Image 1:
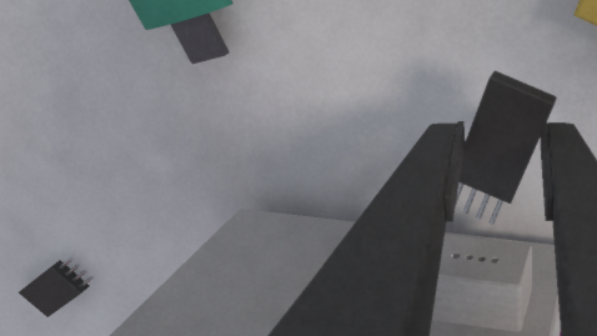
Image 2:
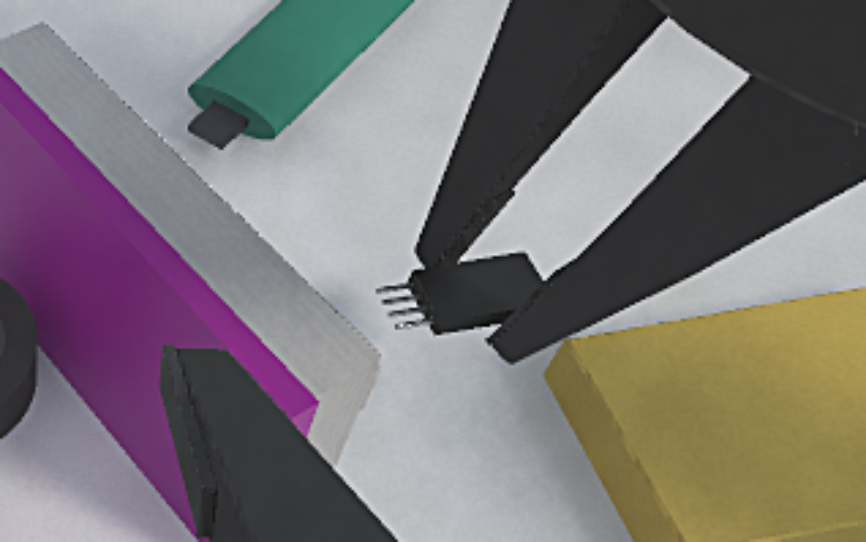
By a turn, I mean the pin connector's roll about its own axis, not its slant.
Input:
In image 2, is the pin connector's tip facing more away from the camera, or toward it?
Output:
toward

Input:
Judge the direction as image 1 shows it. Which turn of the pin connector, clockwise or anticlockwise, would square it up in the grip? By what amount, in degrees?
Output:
12° anticlockwise
